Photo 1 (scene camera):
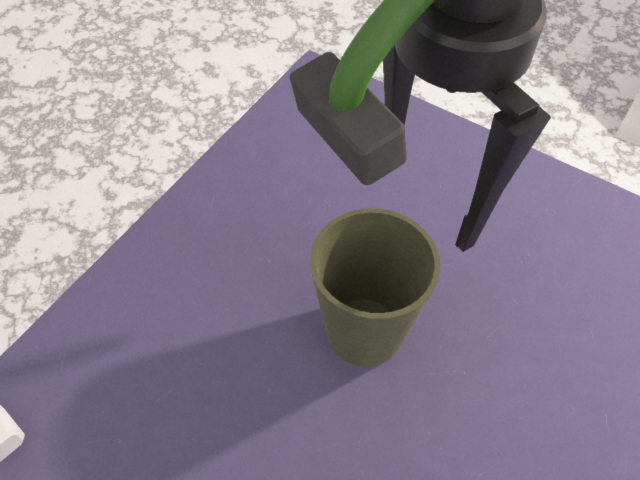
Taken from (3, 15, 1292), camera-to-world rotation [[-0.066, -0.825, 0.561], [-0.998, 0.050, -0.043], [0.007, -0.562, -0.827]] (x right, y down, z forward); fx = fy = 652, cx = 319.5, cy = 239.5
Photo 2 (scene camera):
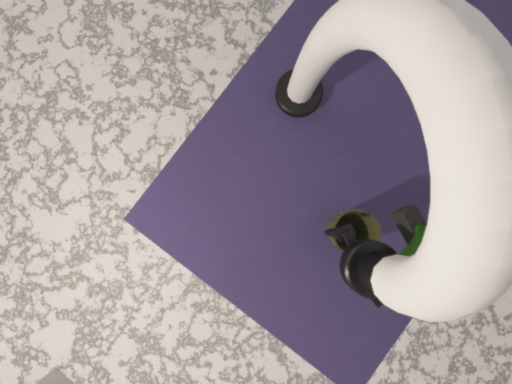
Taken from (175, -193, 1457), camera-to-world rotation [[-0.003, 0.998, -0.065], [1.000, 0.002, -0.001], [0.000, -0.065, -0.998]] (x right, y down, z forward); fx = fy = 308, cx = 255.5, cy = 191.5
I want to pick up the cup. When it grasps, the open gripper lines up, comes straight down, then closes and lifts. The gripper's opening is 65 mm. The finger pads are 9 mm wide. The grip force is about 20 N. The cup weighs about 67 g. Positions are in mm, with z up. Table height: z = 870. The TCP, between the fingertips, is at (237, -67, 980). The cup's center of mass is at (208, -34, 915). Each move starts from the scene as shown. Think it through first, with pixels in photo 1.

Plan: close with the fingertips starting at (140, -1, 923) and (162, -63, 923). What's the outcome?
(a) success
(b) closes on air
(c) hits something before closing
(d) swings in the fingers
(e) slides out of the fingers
Open fingertips: (328, 398) and (425, 358)
Their height above the table: 53 mm
Way in: clear.
Between the pads: nothing. They close 10 mm to the side of it.
Answer: b

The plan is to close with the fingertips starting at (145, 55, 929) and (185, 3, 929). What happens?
Open fingertips: (231, 392) and (316, 326)
Their height above the table: 59 mm
Way in: a finger hits the cup at (326, 297).
Answer: A finger hits the cup on the way in.

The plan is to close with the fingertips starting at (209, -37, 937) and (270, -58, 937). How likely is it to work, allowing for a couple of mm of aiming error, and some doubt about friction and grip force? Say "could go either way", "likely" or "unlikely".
Open fingertips: (376, 283) and (396, 204)
Their height above the table: 67 mm
Way in: clear.
The fingers overlap it by 28 mm from their tips.
Width at the pads: 6 mm
Once gripped, the pads press on it about 5° from head-on.
Weight: about 67 g
Center of mass: (369, 300), 35 mm horizontally from the middle of where it's gripped
The pads can hold that.
Answer: likely

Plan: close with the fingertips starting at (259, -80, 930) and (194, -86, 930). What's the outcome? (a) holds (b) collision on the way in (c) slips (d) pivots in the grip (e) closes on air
Open fingertips: (430, 221) and (455, 304)
Their height above the table: 60 mm
Way in: clear.
Between the pads: nothing. They close 8 mm to the side of it.
Answer: e

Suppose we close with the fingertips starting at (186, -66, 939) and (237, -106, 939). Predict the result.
Open fingertips: (427, 310) and (477, 238)
Their height above the table: 69 mm
Way in: a finger hits the cup at (427, 288).
Answer: A finger hits the cup on the way in.
